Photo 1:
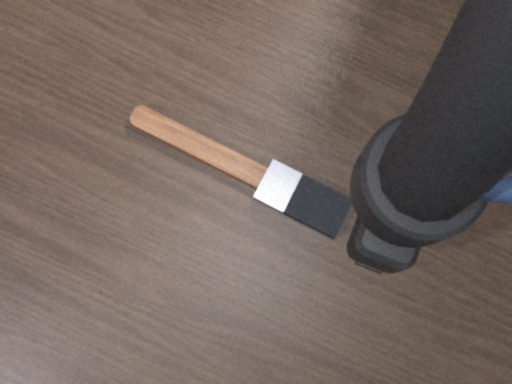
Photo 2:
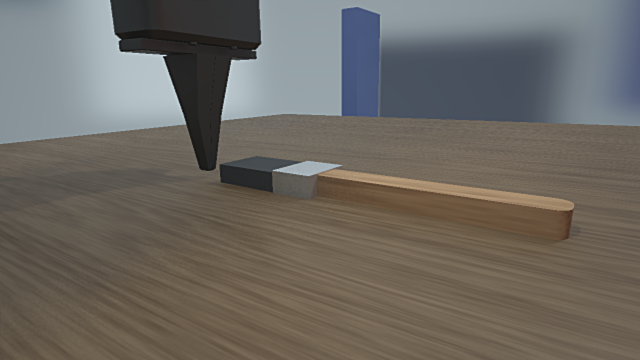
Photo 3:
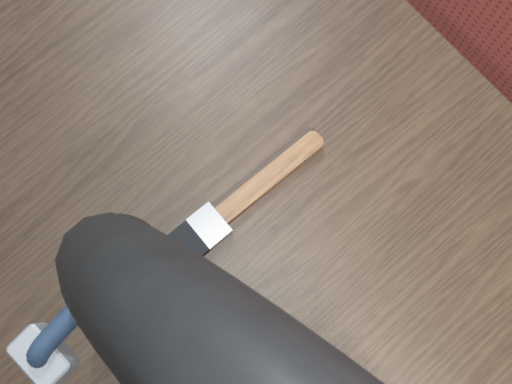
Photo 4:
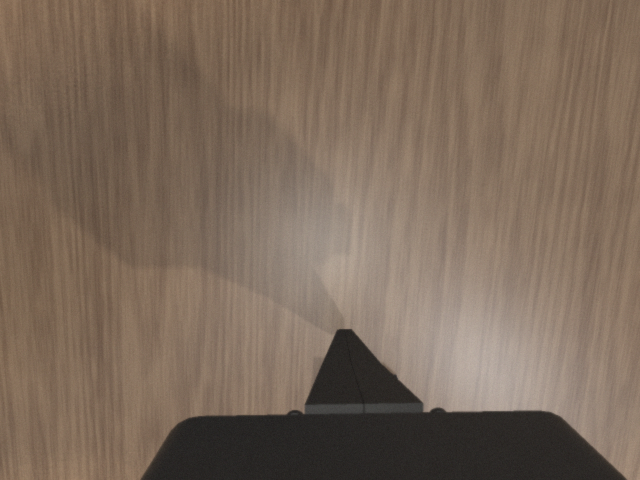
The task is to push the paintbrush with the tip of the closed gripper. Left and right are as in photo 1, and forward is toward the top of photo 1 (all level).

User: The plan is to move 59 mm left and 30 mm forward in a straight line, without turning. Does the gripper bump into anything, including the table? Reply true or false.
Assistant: true
